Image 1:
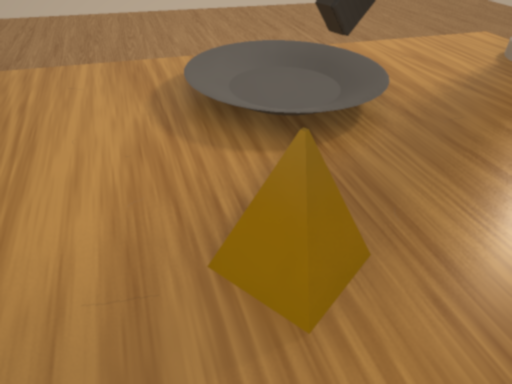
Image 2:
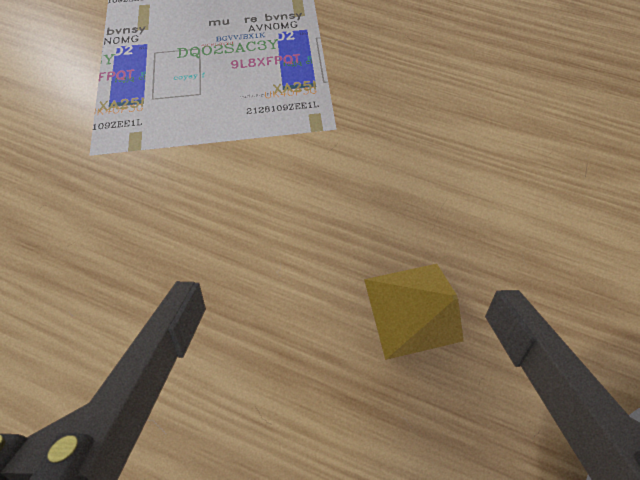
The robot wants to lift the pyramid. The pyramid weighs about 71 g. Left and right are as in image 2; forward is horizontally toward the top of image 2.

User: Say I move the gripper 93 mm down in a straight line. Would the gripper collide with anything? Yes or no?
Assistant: Yes
